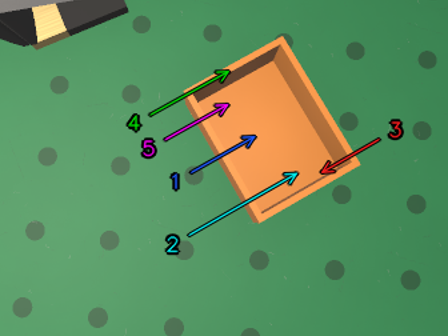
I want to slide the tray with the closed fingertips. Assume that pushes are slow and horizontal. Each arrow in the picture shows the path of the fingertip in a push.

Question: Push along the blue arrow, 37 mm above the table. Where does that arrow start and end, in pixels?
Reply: From (191, 172) to (254, 136)

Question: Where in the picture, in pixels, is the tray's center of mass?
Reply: (266, 133)

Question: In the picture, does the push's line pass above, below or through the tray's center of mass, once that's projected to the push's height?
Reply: Through it

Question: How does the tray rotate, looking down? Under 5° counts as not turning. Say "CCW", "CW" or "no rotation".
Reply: no rotation
